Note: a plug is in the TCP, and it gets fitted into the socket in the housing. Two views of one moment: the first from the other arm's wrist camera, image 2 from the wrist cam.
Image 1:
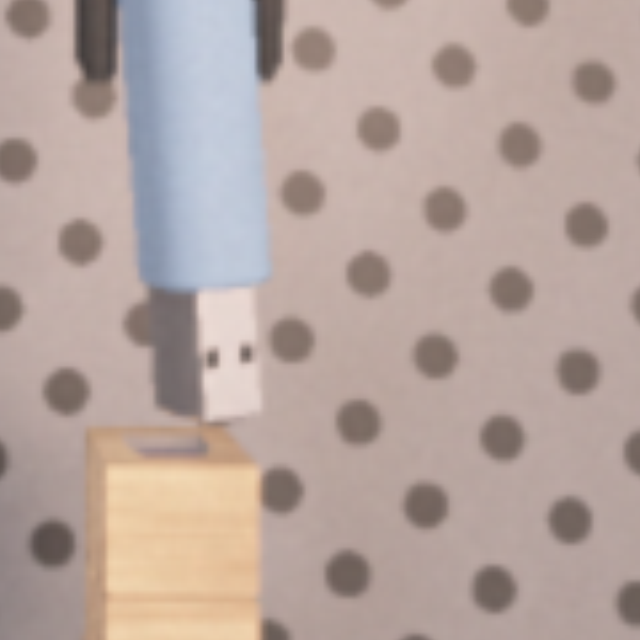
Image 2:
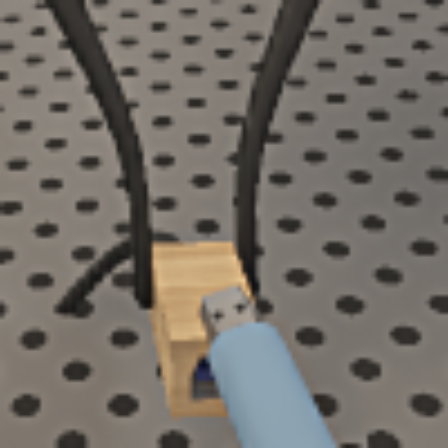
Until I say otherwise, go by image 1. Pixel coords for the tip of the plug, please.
(213, 411)
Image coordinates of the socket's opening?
(167, 445)
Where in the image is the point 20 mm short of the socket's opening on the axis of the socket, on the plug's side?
(169, 253)
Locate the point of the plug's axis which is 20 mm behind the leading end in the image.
(197, 194)
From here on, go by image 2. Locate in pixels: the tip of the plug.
(225, 310)
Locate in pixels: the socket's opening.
(218, 377)
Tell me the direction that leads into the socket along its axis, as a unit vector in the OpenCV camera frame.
[-0.01, -0.28, 0.96]
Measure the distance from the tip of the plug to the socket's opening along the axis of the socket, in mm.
8
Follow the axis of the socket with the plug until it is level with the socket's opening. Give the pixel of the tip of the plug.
(216, 281)
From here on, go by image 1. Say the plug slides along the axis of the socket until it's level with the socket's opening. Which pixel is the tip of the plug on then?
(212, 498)
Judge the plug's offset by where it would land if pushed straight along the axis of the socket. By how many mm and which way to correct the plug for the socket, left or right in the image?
4 mm left
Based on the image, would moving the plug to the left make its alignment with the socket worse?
No
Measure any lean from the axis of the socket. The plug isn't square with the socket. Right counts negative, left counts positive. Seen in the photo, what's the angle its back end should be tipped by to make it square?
-4°
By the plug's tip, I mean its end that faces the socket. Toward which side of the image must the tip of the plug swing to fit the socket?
Left
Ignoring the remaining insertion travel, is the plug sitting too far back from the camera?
No.
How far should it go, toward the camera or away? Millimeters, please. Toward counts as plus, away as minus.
-17 mm
